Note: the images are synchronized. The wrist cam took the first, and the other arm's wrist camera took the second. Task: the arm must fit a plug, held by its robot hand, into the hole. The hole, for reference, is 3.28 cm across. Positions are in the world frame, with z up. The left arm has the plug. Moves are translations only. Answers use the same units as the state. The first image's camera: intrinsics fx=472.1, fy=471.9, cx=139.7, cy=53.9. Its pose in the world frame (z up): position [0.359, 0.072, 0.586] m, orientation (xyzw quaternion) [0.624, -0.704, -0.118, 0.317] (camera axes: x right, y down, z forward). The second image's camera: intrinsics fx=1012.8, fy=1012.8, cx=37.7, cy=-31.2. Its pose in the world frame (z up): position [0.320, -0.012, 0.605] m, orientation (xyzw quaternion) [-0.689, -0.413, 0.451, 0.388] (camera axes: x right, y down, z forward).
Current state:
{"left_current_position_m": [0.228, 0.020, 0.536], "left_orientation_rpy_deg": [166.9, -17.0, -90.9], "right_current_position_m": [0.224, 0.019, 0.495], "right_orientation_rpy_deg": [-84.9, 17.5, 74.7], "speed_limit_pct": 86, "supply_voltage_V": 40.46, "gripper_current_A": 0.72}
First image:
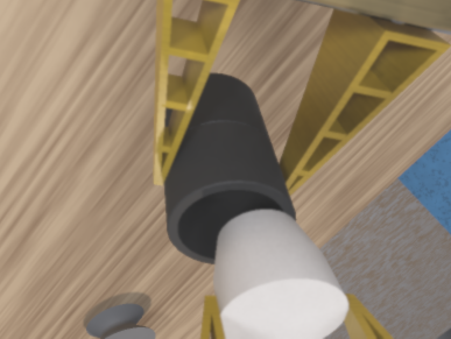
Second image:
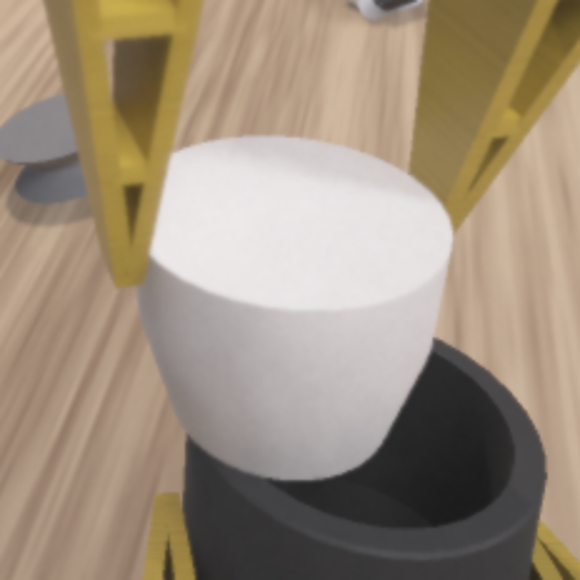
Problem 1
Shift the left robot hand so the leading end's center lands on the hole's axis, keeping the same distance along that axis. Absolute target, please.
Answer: [0.232, 0.028, 0.533]
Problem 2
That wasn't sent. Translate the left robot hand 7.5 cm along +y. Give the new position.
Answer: [0.228, 0.095, 0.536]
